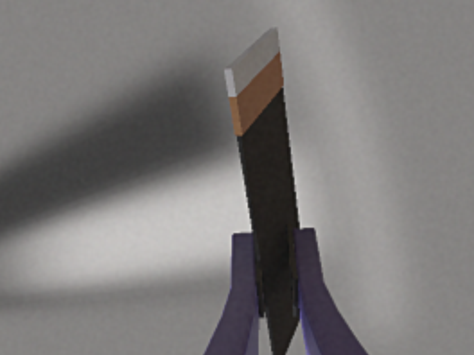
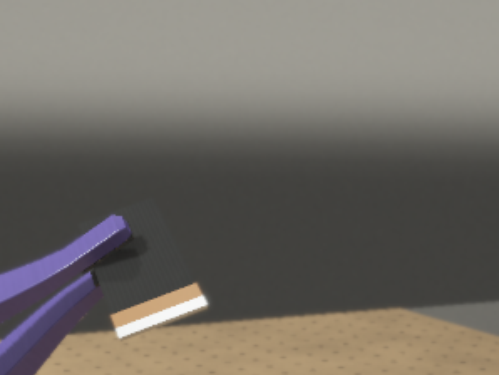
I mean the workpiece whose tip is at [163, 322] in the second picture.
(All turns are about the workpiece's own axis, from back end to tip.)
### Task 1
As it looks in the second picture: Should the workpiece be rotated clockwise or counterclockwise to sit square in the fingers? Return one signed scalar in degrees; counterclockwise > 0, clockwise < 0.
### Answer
19
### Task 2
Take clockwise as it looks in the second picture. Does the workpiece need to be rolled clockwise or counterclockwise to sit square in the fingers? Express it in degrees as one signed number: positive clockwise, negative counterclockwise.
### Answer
-19
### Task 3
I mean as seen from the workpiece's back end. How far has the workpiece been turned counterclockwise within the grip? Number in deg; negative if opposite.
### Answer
19
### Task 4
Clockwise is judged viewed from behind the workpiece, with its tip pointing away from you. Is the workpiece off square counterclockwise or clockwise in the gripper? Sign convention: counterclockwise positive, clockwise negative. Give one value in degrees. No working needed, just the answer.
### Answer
19
